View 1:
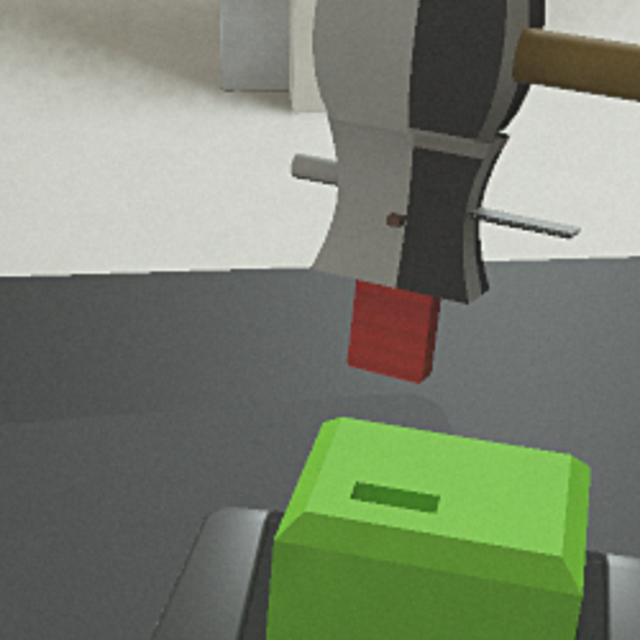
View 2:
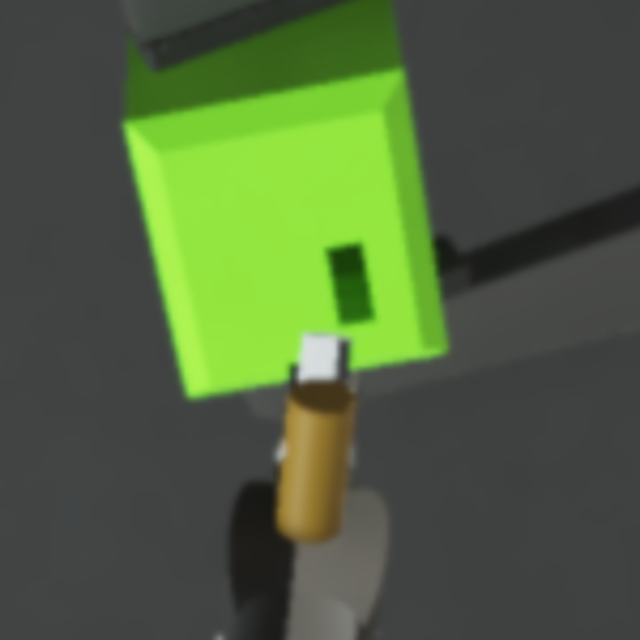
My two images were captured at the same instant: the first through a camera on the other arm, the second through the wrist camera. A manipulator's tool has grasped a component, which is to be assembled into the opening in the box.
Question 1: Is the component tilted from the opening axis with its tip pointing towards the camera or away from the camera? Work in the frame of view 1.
Towards
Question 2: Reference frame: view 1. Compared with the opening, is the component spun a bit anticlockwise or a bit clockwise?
clockwise
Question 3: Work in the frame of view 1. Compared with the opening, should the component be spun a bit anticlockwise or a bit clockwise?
anticlockwise
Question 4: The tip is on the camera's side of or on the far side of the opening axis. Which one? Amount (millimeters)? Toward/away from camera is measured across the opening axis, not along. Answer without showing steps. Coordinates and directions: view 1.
Far side, 2.9 mm
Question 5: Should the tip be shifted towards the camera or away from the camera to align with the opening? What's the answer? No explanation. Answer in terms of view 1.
Towards
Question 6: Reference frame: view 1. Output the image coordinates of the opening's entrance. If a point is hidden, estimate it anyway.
(395, 497)
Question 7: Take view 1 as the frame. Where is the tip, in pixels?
(388, 371)
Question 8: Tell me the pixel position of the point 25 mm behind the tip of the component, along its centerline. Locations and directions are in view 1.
(428, 43)
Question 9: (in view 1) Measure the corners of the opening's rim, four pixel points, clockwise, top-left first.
(355, 481), (440, 496), (436, 514), (349, 499)
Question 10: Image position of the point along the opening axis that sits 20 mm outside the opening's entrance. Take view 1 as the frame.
(423, 256)
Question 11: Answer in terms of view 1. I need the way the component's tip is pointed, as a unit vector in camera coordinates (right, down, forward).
[-0.10, 0.95, 0.29]
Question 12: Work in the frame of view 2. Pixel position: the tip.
(323, 383)
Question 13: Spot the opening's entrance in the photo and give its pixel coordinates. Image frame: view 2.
(350, 284)
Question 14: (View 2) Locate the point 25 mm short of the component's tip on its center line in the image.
(300, 612)
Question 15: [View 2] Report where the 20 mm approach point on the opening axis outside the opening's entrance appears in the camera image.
(369, 442)
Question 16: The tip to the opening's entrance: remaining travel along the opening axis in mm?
9.2 mm
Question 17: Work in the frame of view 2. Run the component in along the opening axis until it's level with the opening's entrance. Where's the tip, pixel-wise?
(317, 313)
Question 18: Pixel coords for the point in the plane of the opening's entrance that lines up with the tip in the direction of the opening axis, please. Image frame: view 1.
(377, 476)
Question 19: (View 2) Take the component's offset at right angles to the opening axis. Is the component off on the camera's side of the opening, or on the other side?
the other side
